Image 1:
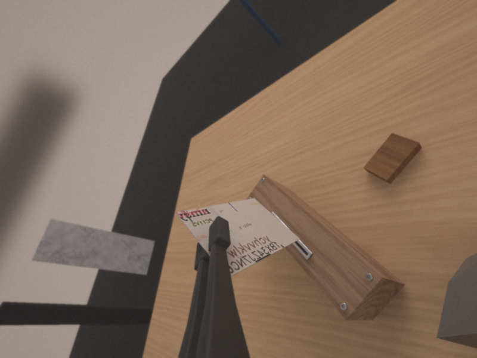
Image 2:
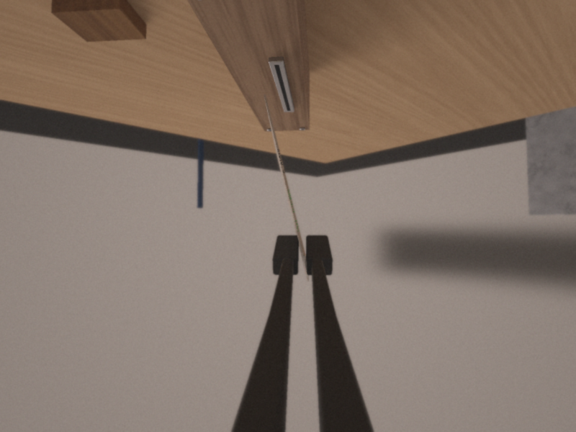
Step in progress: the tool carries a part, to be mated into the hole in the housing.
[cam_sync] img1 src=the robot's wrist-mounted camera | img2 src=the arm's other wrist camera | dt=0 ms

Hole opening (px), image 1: (287, 233)
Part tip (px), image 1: (275, 217)
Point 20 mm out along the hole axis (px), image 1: (273, 227)
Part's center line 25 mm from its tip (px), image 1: (258, 222)
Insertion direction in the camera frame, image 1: [0.72, 0.37, 0.59]
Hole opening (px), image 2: (283, 91)
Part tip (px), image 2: (272, 130)
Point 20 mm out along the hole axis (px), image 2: (283, 125)
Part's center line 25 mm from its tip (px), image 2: (280, 164)
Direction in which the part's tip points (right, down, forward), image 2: [-0.21, -0.88, 0.42]
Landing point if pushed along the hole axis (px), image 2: (272, 96)
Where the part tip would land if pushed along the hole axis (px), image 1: (289, 223)
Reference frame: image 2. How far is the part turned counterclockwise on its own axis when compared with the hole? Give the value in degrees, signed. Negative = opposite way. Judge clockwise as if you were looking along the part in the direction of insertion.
-3
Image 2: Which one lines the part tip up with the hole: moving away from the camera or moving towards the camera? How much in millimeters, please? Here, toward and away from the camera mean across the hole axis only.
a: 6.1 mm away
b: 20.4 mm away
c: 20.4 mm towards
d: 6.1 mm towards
d
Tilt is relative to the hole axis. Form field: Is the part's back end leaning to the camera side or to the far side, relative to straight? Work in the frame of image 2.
The back end leans 23° to the camera side.
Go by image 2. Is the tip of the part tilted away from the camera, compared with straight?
Yes
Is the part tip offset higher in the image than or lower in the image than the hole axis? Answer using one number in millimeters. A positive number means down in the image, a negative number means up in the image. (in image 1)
-8.9
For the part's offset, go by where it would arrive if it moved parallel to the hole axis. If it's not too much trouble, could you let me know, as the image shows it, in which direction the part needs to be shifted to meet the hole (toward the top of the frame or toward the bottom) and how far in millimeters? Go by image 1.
Toward the bottom of the frame, 8.9 mm
